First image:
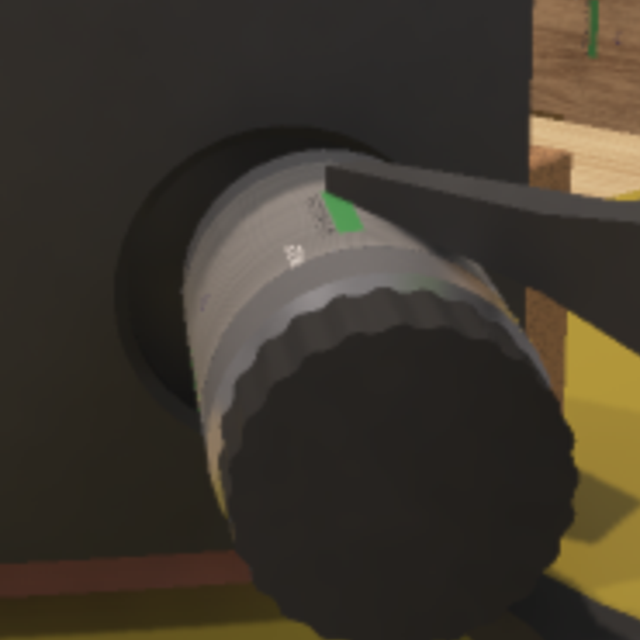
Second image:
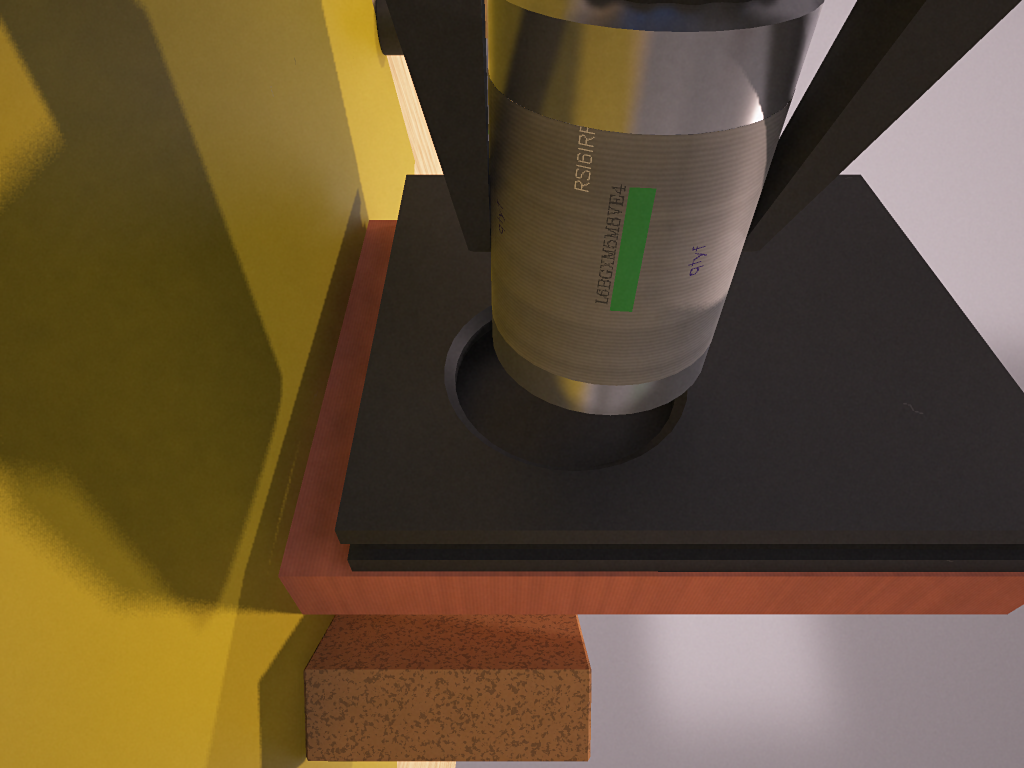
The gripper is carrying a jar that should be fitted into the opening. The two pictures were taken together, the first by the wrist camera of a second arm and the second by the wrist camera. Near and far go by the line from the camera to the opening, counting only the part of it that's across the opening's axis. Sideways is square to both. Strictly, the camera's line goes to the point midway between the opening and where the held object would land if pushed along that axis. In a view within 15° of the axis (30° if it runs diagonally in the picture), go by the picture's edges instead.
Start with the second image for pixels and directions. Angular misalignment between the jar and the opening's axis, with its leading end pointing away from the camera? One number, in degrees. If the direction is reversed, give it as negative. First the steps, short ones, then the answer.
Leading end at (596, 342)
50 mm back along its center line: (640, 46)
If it were straight, that would be at (643, 52)
The difference has a component of 5.7 px farther from the camera
At about 3.12 px/mm, that's 5.7 / 3.12 = 1.8 mm
Its tail end leans asin(1.8 / 50) = 2° that way, so its leading end points closer to the camera
Final answer: -2
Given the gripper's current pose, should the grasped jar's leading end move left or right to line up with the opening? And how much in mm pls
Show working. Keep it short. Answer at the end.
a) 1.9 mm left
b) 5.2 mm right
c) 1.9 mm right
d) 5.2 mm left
Leading end at (596, 342), opening at (565, 368)
Gap along the axis ≈ 10.9 mm
Pushed straight in, it lands at (590, 382)
Its miss has a component of 26.7 px right
Scale that way ≈ 5.1 px/mm
Offset = 26.7 / 5.1 = 5.2 mm
Final answer: d
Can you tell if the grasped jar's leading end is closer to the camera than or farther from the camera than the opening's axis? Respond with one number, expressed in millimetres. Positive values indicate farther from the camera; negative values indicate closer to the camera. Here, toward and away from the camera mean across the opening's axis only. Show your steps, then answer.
The second image: leading end at (596, 342), opening at (565, 368)
The first image: leading end at (321, 282), opening at (284, 292)
Let g be the gap along the axis, d the offset away from the second image's camera, and s the offset to the right in the second image
s ≈ 5.2 mm
In the second image it looks 5.3 mm out along the axis: 0.68 g + 0.73 d - 0.02 s = 5.3
In the first image it looks 0.8 mm out along the axis: 0.33 g - 0.51 d - 0.79 s = 0.8
Solving: g = 10.8 mm, d = -2.6 mm
Final answer: -2.6
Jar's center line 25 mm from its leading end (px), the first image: (345, 343)
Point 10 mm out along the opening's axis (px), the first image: (294, 314)
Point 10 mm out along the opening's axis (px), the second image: (569, 332)
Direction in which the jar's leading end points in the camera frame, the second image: [0.00, 0.70, 0.72]
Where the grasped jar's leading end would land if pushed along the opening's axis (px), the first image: (309, 259)
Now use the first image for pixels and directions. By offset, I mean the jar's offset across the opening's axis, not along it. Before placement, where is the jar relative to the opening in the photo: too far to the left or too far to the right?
It's too far to the right.
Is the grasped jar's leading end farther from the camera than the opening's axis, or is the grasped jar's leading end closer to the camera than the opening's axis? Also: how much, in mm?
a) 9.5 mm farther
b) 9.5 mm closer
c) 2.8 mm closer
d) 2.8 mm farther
c
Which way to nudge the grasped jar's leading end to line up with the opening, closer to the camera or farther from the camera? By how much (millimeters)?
2.8 mm farther
